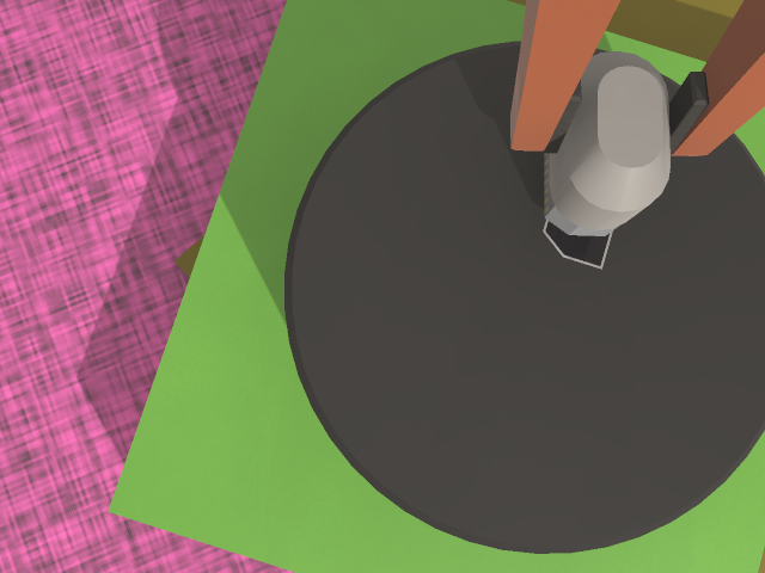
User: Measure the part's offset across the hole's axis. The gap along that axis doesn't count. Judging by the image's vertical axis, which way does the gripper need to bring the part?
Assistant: Down
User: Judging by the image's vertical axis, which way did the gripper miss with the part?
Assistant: Up
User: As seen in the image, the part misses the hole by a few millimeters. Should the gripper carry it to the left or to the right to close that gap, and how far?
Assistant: To the right, 3.0 mm
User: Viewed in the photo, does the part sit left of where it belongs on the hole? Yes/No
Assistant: Yes
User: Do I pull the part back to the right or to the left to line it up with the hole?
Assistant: right
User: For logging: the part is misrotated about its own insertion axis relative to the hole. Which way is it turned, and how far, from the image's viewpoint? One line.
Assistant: counterclockwise 16 degrees
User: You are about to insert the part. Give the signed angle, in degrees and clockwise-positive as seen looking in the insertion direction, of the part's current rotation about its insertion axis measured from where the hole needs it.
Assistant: -16°
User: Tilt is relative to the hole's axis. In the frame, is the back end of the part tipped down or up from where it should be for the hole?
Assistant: up
